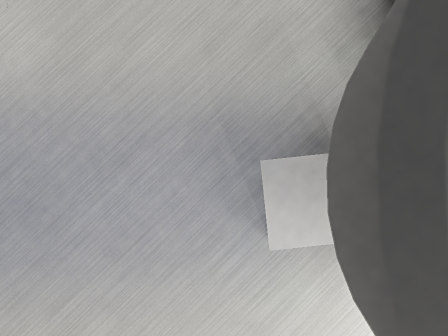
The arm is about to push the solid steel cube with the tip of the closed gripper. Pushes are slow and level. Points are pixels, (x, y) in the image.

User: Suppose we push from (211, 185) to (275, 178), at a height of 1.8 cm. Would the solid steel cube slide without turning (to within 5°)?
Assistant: No
